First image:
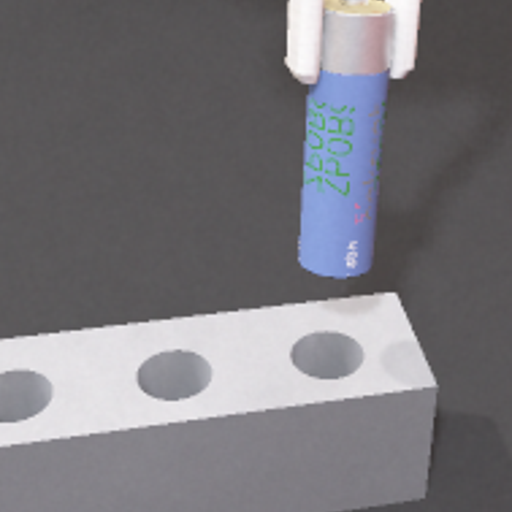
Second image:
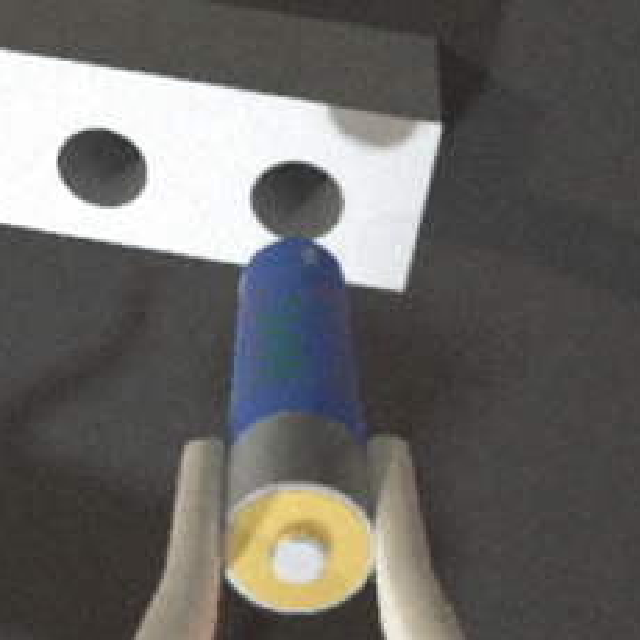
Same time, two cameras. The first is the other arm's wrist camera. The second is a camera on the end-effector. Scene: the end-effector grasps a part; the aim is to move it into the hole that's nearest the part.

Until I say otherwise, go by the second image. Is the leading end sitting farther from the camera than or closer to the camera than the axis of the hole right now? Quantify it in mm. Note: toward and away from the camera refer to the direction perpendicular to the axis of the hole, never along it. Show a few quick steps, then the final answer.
The second image: leading end at x=293, y=283, hole at x=296, y=202
The first image: leading end at x=335, y=262, hole at x=327, y=354
Let g be the gap along the axis, d the offset away from the second image's camera, and s the offset to the right in the second image
s ≈ 1.4 mm
In the second image it looks 11.0 mm out along the axis: 0.54 g + 0.84 d - 0.01 s = 11.0
In the first image it looks 17.8 mm out along the axis: 0.76 g - 0.63 d + 0.16 s = 17.8
Solving: g = 22.2 mm, d = -1.1 mm
Answer: 1.1 mm closer
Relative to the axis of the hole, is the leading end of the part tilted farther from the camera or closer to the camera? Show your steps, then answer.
If it were straight, the part would be seen about 37° from end-on
It's seen about 28° from end-on
Its back end leans 37 - 28 = 9° closer to the camera, so its leading end points farther from the camera
Answer: Farther
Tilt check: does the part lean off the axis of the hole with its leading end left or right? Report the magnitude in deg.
5° left
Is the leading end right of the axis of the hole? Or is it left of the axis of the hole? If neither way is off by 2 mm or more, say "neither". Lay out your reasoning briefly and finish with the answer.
Leading end at x=293, y=283, hole at x=296, y=202
Gap along the axis ≈ 22.2 mm
Pushed straight in, it lands at x=306, y=196
Its miss has a component of 8.8 px right
Scale that way ≈ 6.4 px/mm
Offset = 8.8 / 6.4 = 1.4 mm
Answer: neither
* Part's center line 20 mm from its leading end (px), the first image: x=342, y=165
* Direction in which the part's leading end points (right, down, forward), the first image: [-0.06, 0.90, 0.43]
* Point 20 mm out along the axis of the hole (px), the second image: x=283, y=279
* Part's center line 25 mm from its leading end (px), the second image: x=295, y=390
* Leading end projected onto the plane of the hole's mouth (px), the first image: x=332, y=350
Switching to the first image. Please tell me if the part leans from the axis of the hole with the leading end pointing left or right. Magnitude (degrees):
2° left
